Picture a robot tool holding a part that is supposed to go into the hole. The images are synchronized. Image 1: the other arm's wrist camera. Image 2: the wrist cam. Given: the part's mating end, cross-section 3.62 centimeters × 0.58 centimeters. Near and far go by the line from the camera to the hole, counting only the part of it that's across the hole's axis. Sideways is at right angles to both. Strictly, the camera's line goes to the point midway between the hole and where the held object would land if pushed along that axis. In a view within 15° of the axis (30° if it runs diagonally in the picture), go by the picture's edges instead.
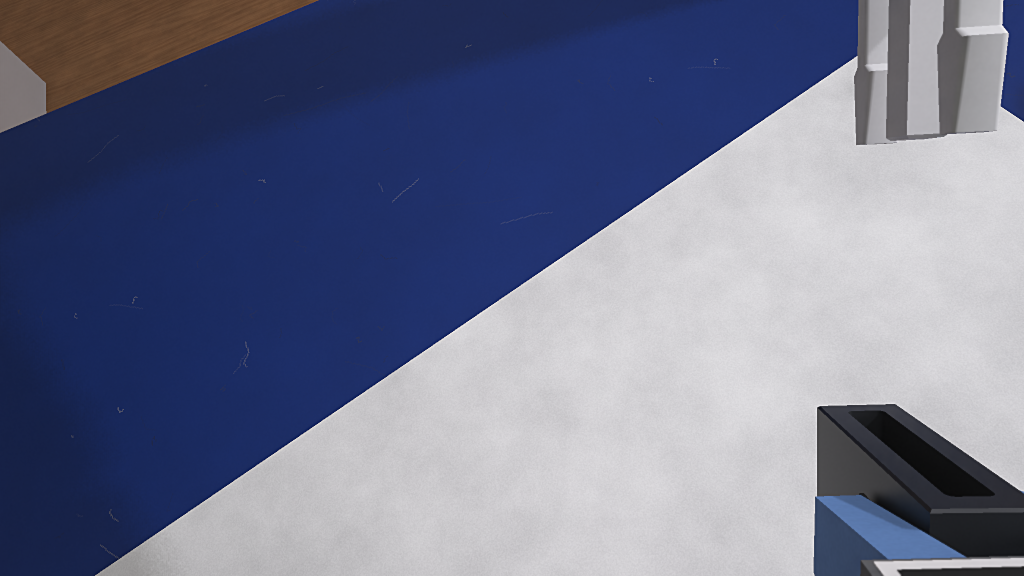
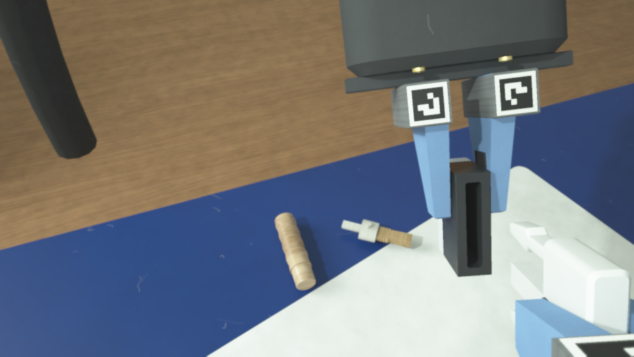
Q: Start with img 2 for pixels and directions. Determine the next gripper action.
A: It's lined up and straight, so slide it straight in.
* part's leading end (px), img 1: (916, 139)
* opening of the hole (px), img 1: (910, 446)
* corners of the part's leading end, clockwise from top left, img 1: (854, 145), (951, 132), (1000, 130), (890, 143)
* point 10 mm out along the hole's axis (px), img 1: (911, 384)
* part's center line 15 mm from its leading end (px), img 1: (919, 32)
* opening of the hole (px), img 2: (474, 225)
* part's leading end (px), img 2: (519, 271)
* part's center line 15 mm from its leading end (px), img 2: (541, 293)
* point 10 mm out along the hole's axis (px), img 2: (481, 233)
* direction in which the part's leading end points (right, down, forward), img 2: [0.04, -0.20, 0.98]
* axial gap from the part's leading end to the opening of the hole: 47.0 mm
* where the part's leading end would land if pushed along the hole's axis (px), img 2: (474, 225)
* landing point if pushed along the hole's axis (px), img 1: (910, 446)
